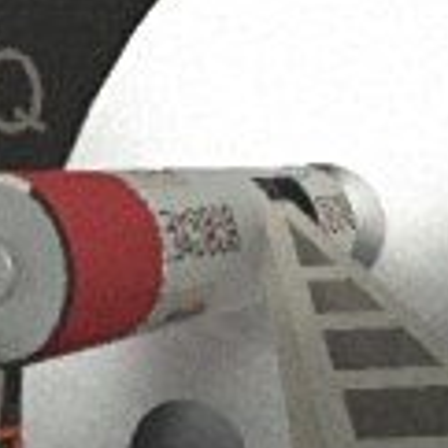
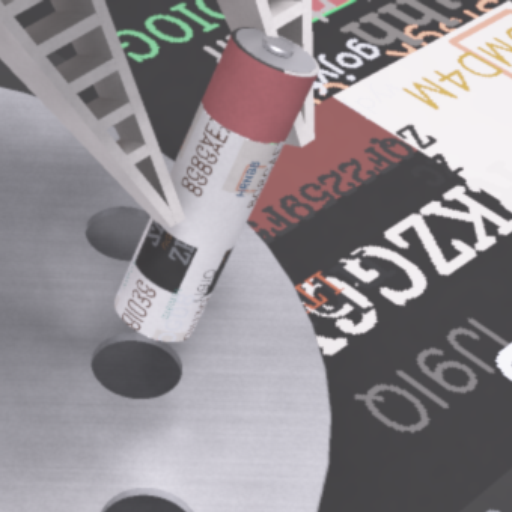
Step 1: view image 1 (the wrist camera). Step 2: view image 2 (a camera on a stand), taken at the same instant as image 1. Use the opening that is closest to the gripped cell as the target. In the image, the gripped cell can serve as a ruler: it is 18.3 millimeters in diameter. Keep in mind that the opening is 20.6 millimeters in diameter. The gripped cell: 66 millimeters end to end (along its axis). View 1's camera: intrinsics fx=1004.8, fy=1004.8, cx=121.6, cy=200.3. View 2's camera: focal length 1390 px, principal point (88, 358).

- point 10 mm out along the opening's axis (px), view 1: (313, 230)
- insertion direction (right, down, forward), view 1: [0.29, -0.04, 0.96]
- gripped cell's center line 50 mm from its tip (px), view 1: (91, 257)
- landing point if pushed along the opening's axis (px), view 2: (145, 365)
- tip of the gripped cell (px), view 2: (153, 316)
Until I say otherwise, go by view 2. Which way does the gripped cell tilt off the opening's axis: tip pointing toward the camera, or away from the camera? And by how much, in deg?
toward, 11.5°
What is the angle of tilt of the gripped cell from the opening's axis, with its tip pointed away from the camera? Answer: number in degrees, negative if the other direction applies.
-11.5
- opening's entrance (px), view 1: (320, 225)
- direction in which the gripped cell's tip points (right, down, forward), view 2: [-0.34, 0.77, 0.55]
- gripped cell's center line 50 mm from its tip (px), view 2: (245, 117)
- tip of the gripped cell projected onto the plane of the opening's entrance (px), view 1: (308, 219)
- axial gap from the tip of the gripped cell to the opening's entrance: 15.2 mm
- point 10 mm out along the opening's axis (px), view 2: (141, 333)
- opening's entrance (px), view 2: (136, 365)
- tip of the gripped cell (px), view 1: (296, 226)
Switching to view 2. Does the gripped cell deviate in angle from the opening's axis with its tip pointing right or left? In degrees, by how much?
left, 13.8°
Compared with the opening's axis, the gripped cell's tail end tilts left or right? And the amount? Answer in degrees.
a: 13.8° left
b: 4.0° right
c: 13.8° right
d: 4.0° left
c
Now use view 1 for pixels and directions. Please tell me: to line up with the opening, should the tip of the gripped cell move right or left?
right
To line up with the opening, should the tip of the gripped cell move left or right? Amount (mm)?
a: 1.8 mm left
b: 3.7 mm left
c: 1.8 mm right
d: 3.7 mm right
c
